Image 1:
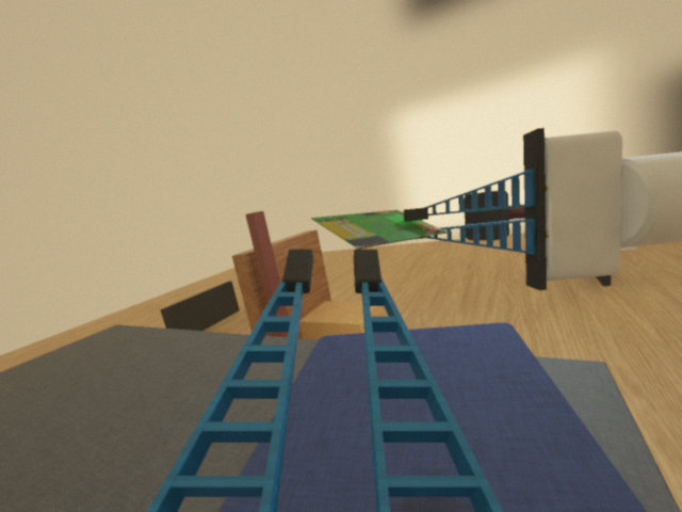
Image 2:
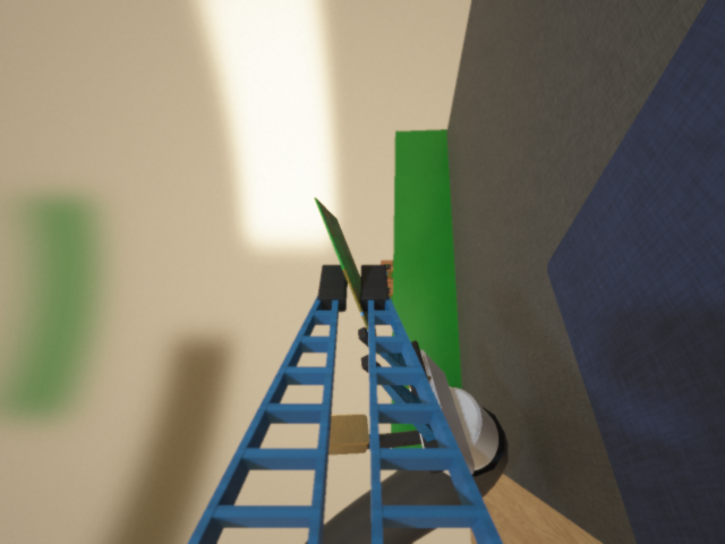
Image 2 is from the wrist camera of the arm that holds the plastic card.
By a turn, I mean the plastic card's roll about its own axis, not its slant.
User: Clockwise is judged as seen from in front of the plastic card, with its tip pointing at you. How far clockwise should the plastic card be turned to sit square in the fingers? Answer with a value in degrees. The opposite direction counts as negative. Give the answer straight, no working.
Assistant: -22
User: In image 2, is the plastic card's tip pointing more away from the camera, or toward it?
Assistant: Away
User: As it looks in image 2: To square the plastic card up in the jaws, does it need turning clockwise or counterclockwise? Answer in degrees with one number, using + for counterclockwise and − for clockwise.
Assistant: -22
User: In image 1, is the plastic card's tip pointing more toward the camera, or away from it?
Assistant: Toward
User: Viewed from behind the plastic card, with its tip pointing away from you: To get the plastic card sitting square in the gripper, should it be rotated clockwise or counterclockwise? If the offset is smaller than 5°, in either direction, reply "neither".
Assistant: Clockwise
